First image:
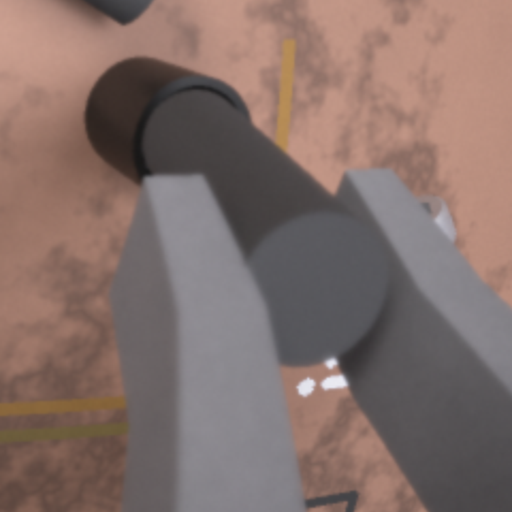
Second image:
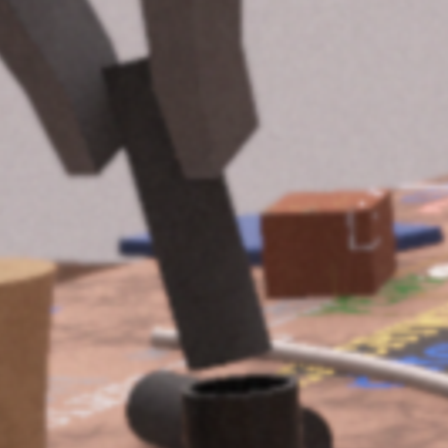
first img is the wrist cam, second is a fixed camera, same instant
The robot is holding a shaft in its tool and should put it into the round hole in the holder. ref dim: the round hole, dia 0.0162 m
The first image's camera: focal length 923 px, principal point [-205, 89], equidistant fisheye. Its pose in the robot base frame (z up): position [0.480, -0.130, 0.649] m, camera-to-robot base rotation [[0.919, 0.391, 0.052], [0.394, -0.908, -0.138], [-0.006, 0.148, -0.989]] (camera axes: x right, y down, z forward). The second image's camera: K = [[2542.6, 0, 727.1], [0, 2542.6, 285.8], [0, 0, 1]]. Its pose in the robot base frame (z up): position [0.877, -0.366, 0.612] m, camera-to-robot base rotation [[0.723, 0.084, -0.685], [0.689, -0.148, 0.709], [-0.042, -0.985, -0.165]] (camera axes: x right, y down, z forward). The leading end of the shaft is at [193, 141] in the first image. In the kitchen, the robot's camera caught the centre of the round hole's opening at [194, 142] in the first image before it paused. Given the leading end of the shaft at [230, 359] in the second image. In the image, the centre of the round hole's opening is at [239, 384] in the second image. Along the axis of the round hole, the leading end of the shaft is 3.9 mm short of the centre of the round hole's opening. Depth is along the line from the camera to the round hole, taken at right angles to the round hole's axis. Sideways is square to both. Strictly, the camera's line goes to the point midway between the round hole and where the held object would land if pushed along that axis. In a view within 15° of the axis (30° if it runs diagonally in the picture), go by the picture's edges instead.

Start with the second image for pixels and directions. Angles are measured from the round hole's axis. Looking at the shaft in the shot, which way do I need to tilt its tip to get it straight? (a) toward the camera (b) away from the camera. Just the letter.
b
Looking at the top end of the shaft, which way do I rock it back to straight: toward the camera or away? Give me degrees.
Toward the camera, 3°
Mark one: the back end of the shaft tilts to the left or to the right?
left
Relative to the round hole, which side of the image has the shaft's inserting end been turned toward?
Right
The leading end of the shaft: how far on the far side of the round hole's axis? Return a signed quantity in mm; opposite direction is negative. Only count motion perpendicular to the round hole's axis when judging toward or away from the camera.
+1.9
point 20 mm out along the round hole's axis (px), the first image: [260, 176]
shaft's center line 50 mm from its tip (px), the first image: [311, 290]
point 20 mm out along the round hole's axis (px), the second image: [230, 262]
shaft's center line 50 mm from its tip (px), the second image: [145, 59]
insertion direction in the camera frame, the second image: [0.04, 0.99, 0.16]
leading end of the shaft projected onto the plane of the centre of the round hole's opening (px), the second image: [232, 382]
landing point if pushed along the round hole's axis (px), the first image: [182, 136]
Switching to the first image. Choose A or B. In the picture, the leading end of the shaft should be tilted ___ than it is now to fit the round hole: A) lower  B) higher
A
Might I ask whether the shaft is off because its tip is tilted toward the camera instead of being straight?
No
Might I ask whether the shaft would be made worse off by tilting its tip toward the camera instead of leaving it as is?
No
